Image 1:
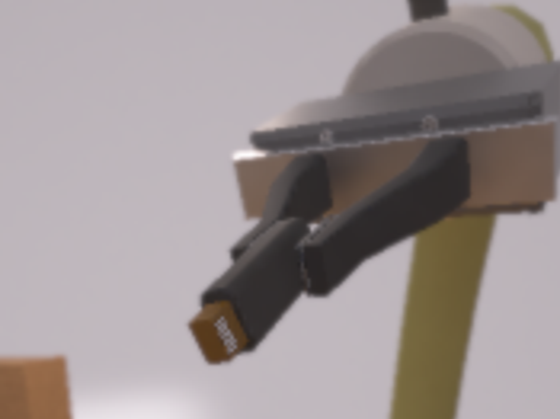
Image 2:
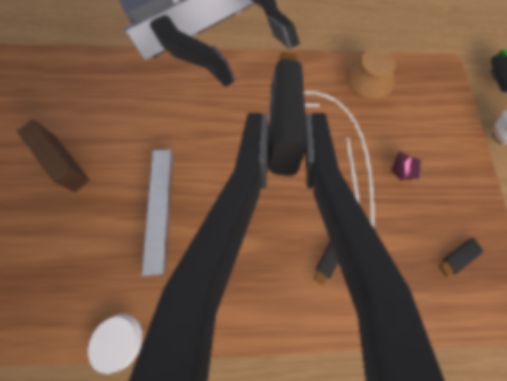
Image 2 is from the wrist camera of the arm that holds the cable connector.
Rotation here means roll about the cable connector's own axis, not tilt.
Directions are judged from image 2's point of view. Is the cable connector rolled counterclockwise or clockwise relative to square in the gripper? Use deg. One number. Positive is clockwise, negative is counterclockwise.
12

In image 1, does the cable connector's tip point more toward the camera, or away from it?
toward

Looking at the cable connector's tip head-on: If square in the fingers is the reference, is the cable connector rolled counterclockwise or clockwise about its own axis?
counterclockwise

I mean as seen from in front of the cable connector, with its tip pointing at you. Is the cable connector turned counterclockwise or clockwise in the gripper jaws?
counterclockwise
